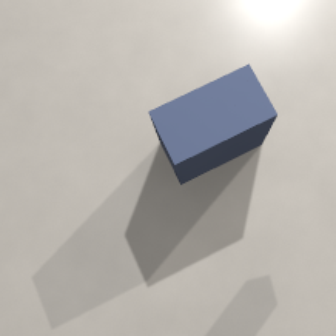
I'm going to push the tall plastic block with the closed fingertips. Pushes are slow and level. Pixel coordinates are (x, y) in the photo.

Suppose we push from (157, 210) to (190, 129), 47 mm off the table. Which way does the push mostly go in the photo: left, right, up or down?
up

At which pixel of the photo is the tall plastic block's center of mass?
(211, 130)

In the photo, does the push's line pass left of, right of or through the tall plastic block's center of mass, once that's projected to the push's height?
Left of it

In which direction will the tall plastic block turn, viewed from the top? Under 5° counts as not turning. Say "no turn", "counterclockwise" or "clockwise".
clockwise
